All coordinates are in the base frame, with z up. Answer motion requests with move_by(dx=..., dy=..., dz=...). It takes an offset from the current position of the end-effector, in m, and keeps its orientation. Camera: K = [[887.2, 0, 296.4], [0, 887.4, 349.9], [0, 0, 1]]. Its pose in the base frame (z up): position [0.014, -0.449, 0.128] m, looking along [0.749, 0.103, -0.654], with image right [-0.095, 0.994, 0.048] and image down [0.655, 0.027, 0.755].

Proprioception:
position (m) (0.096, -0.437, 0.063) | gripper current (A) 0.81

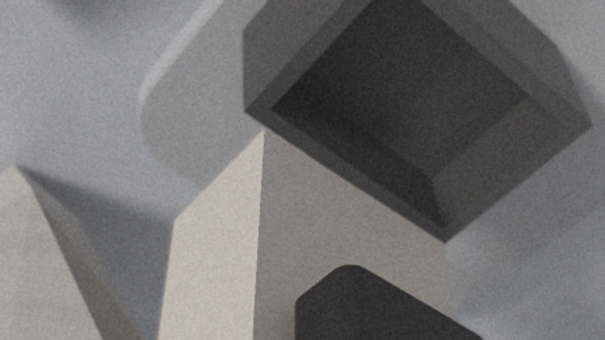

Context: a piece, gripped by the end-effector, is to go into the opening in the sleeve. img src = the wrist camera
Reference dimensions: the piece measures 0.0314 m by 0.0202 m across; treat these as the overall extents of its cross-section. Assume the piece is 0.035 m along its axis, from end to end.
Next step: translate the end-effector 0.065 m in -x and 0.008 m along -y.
move_by(dx=-0.065, dy=-0.008, dz=0.000)
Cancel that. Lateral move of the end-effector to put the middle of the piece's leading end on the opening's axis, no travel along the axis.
move_by(dx=-0.011, dy=0.015, dz=0.000)
